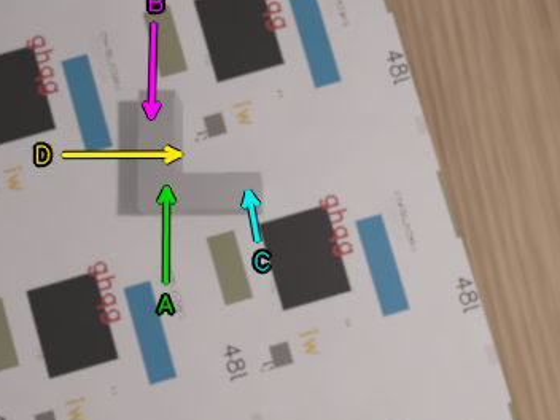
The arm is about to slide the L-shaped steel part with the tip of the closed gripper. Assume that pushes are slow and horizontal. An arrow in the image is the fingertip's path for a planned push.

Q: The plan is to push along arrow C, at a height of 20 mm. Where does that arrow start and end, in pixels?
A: From (257, 240) to (248, 192)

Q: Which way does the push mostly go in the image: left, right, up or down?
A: up

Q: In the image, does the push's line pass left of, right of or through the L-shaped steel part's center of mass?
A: Right of it

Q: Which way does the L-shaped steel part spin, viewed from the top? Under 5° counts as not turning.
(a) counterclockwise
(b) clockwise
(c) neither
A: a
